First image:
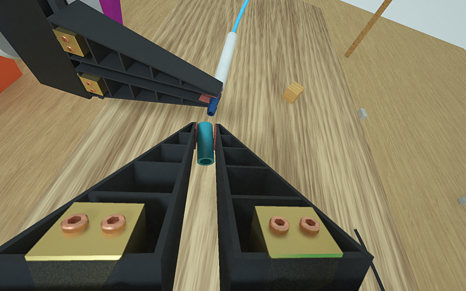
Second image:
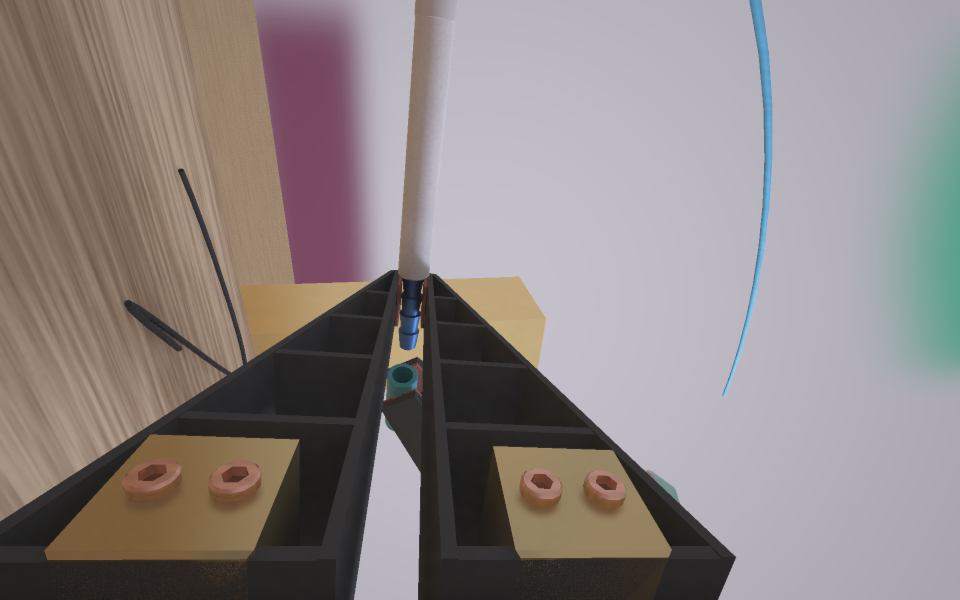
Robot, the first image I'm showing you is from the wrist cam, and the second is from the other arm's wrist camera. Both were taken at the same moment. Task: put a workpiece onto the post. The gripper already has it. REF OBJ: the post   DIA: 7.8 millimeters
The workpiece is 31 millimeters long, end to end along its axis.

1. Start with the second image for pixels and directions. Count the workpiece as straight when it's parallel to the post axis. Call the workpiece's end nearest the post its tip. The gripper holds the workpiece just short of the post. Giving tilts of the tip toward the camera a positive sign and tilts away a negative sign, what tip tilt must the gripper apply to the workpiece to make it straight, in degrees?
-13.9°
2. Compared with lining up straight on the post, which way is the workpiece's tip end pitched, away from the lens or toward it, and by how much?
Toward the lens, 13.9°
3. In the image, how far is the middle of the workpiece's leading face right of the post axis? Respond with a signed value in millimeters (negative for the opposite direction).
-1.0
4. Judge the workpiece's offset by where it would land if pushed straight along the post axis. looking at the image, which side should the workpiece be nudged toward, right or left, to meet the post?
right
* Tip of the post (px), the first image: (210, 113)
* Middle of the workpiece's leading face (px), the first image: (204, 126)
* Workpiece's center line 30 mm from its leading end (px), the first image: (205, 160)
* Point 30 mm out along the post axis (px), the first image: (201, 144)
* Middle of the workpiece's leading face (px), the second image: (402, 374)
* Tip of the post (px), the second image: (407, 345)
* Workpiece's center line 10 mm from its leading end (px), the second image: (401, 390)
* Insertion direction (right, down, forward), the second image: [0.14, -0.88, -0.45]
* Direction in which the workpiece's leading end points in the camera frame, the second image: [0.16, -0.74, -0.65]
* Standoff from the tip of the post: 12.3 mm
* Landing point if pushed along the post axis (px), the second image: (404, 348)
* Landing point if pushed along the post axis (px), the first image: (208, 114)
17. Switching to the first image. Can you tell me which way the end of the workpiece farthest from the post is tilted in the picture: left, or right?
Right
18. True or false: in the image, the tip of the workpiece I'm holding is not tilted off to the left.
False
